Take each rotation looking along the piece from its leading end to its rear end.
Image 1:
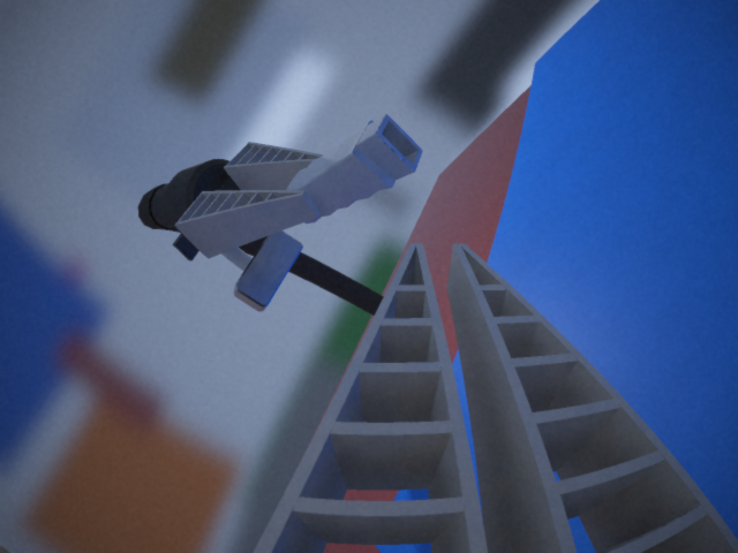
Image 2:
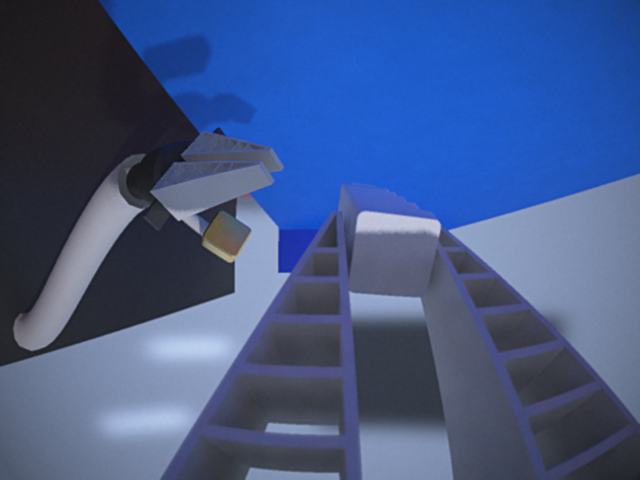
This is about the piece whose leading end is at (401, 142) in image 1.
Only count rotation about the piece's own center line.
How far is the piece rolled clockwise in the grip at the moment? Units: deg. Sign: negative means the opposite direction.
-6
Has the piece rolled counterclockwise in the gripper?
Yes
